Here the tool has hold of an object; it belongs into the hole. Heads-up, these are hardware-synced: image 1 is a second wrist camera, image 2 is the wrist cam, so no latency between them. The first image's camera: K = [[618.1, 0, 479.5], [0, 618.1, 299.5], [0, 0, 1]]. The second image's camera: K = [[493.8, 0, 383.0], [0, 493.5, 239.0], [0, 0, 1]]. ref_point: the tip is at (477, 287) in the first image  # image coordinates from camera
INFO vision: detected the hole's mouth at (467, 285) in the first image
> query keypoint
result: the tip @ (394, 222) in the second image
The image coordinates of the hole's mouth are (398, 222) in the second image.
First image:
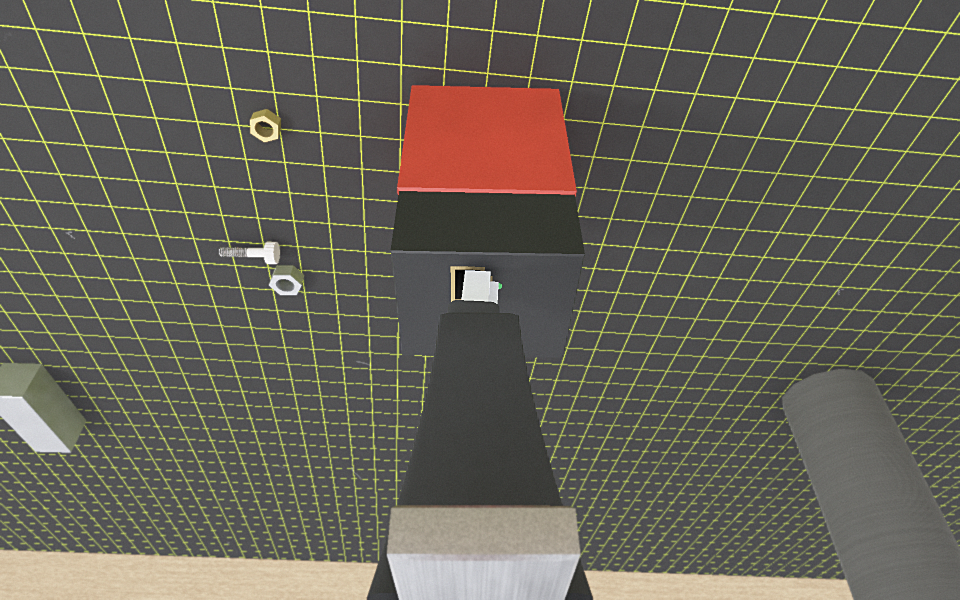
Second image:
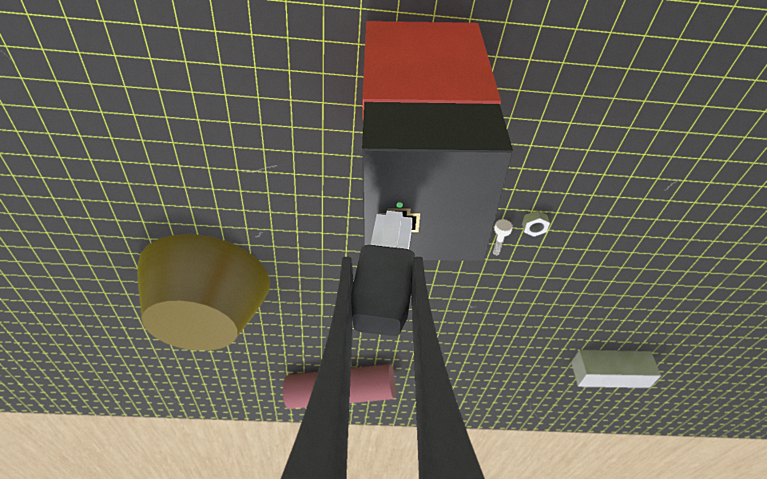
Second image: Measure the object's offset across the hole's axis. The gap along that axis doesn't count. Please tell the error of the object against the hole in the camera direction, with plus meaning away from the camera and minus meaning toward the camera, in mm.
-2.8 mm
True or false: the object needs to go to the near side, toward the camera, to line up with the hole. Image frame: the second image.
False
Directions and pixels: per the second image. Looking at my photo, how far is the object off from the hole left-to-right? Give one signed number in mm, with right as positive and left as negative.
-1.3 mm
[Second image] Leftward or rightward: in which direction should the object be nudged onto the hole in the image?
Rightward
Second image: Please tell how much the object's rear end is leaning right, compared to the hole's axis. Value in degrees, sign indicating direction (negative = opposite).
-9
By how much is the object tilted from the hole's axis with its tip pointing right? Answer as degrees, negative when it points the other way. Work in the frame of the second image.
9
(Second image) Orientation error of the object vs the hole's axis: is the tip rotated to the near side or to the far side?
near side
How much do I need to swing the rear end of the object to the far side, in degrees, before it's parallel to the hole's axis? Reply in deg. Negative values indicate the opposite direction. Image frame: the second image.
-3
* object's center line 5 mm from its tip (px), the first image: (476, 299)
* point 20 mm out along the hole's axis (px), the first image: (466, 342)
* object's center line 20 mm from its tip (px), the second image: (385, 271)
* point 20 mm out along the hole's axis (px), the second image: (399, 269)
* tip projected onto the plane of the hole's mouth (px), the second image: (394, 216)
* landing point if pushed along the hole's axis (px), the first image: (477, 281)
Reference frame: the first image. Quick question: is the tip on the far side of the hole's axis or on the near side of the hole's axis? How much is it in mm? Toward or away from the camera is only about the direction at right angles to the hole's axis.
1.5 mm to the near side
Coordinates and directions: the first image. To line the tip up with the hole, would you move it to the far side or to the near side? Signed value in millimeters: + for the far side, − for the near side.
1.5
